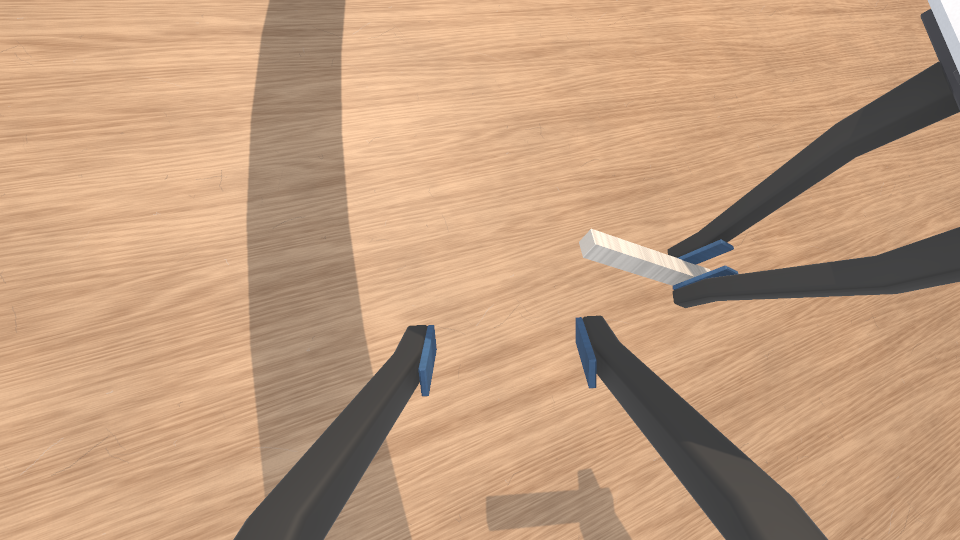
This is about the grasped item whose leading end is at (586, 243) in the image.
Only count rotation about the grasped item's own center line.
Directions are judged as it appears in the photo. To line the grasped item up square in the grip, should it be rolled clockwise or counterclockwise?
Clockwise
